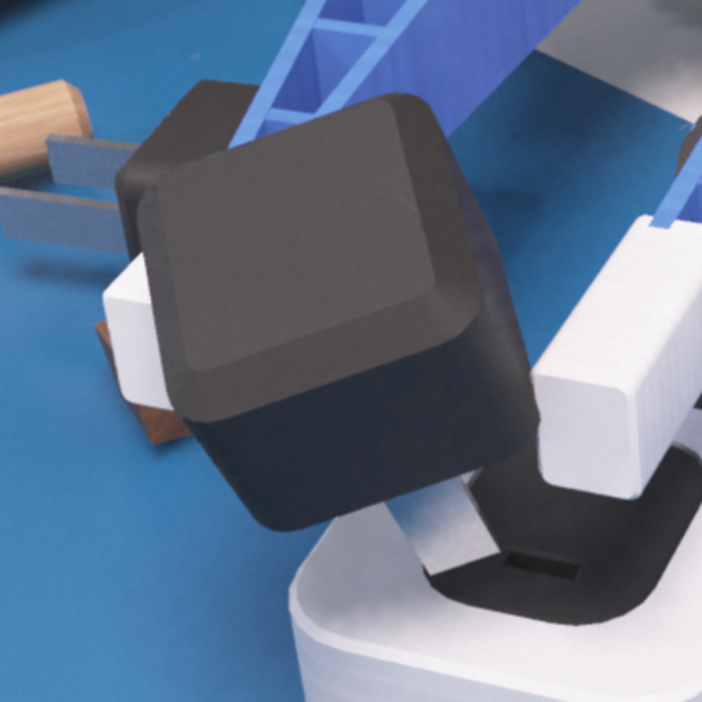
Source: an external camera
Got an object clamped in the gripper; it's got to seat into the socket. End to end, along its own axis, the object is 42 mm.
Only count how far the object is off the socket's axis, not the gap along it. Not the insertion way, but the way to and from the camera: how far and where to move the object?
6.6 mm farther from the camera
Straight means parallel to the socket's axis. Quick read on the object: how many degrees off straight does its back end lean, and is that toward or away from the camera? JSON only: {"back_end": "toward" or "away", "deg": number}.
{"back_end": "toward", "deg": 21}
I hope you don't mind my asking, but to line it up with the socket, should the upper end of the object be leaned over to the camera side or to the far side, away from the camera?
Far side
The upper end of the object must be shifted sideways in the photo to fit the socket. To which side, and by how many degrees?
Right, 12°
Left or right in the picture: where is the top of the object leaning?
Left
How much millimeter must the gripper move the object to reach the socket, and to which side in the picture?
10.2 mm to the right
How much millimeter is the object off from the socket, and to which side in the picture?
10.2 mm to the left
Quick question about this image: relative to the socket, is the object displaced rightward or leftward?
It's displaced leftward.
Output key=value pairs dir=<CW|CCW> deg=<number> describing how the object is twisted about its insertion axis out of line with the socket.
dir=CCW deg=32
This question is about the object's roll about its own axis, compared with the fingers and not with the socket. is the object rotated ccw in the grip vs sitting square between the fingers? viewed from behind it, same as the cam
yes
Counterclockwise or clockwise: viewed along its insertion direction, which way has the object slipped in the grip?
It has slipped counterclockwise in the grip.
